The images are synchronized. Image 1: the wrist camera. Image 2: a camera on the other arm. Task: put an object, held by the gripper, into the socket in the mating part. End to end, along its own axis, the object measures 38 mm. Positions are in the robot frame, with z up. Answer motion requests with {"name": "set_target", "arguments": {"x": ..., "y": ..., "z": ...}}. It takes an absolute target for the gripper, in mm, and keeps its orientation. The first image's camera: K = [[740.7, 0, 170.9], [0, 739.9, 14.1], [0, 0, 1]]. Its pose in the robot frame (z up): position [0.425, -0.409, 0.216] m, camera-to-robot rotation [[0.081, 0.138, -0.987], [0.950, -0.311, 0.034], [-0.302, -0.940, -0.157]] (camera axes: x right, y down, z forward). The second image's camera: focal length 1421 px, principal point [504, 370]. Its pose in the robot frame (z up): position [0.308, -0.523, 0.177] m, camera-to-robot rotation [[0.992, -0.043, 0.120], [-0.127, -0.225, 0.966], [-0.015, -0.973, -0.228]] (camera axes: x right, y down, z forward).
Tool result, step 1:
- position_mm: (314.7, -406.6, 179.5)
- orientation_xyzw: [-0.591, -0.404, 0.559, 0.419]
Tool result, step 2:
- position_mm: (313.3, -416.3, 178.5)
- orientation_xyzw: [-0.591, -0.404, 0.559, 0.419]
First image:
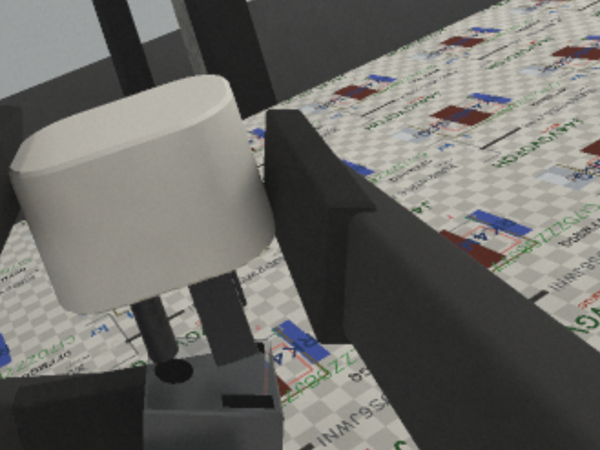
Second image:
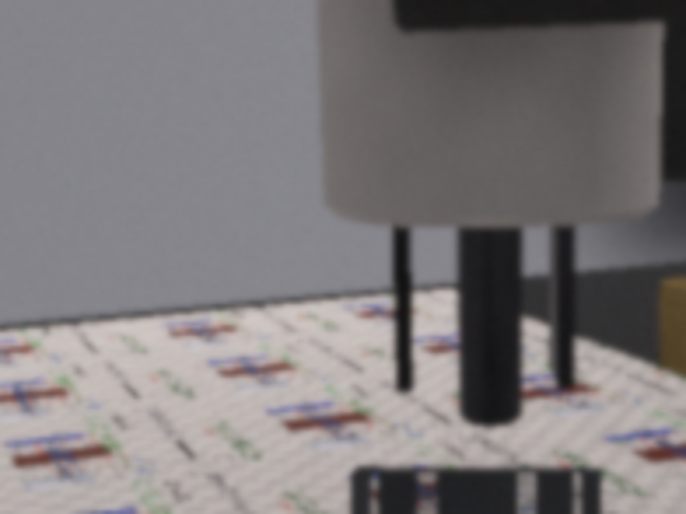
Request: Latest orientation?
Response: [-0.591, -0.404, 0.559, 0.419]

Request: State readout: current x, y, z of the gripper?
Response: (313.3, -416.3, 178.5)
